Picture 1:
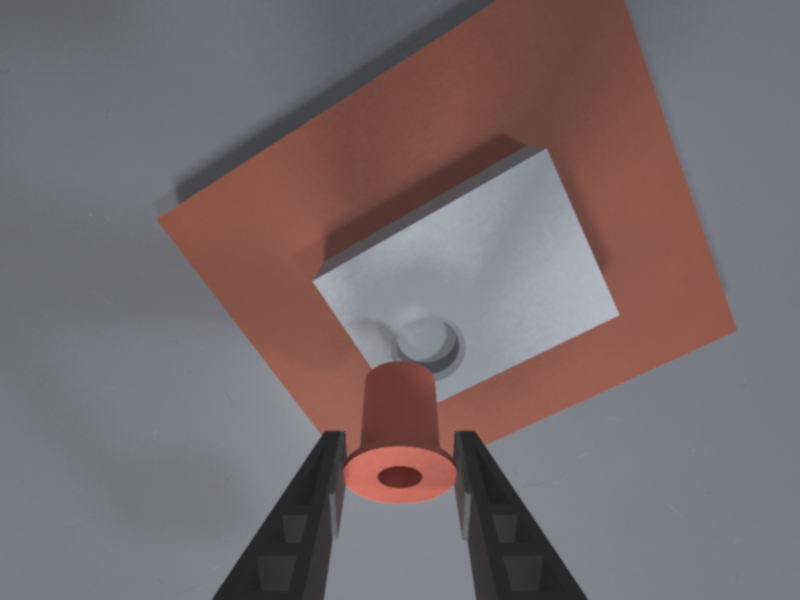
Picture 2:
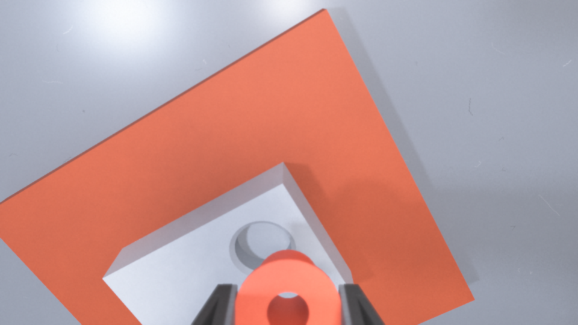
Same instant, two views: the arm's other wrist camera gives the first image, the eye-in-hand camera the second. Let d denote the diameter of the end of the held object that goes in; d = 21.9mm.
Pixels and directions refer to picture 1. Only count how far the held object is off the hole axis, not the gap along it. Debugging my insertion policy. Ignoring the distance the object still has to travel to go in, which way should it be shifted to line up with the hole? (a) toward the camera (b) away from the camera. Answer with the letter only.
a
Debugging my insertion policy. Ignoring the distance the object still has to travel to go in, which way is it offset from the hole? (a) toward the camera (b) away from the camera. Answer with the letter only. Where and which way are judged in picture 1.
b
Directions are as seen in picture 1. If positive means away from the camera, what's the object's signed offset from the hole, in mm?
+1 mm
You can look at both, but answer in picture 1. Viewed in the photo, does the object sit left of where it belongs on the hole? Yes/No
Yes
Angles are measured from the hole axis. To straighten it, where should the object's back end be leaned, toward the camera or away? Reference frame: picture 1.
It should be leaned toward the camera.
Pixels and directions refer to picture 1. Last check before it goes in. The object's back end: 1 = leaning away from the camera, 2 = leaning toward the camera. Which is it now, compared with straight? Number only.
1
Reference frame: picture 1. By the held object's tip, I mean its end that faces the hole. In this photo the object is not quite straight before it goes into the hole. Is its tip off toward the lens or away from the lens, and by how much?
Toward the lens, 20°
